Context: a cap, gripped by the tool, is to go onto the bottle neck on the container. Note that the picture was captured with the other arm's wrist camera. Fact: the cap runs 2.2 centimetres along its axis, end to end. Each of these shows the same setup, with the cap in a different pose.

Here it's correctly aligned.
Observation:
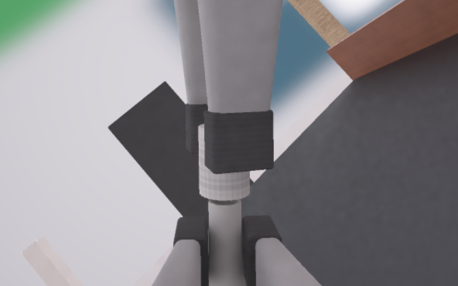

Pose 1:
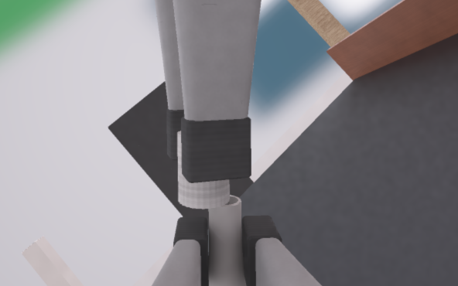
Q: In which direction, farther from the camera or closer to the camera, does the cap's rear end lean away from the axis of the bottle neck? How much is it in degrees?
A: 0°

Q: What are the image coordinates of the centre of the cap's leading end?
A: (204, 199)

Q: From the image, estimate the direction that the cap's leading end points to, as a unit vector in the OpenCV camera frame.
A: [0.01, 1.00, 0.01]

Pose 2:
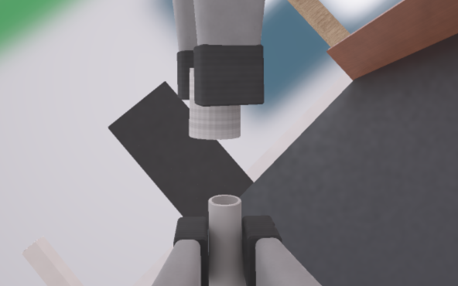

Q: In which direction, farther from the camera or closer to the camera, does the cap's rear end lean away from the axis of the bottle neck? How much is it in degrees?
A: Farther, 2°

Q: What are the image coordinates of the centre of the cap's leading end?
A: (214, 135)

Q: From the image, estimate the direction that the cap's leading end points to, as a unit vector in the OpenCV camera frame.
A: [-0.01, 1.00, -0.02]

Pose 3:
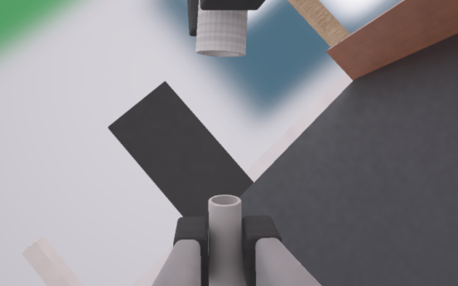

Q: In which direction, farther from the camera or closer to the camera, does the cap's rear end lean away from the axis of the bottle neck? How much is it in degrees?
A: Farther, 4°

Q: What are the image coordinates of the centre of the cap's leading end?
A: (220, 53)

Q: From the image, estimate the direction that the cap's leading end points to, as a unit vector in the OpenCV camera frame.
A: [-0.06, 1.00, -0.06]

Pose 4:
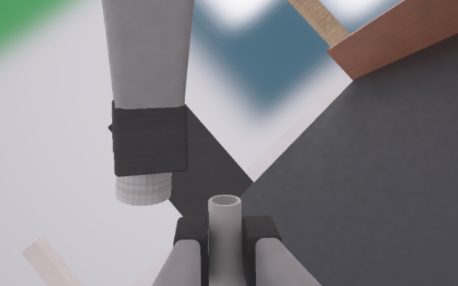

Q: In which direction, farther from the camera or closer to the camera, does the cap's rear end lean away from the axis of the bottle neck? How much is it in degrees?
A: Closer, 4°

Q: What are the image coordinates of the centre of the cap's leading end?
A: (143, 194)

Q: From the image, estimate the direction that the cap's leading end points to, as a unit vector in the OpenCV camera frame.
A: [-0.04, 1.00, 0.07]

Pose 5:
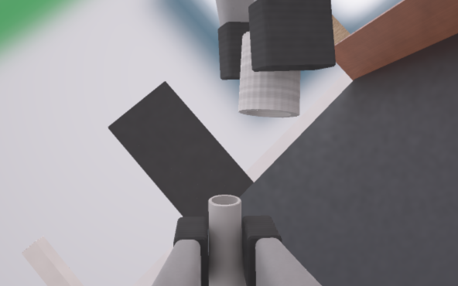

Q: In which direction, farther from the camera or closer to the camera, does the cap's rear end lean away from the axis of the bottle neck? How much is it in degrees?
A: Farther, 14°

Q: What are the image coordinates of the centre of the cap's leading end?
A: (268, 113)

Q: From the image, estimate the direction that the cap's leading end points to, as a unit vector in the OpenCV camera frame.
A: [-0.08, 0.97, -0.22]

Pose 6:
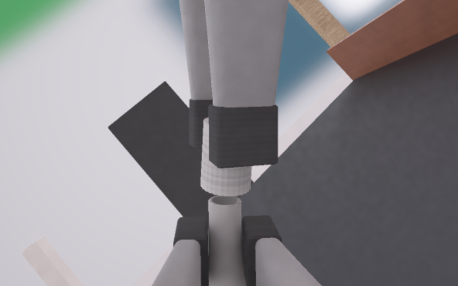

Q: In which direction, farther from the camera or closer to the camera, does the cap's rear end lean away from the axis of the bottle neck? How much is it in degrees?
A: Closer, 5°

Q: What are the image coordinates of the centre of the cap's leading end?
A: (225, 185)

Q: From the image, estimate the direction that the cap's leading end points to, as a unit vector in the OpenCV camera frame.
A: [-0.05, 0.99, 0.10]
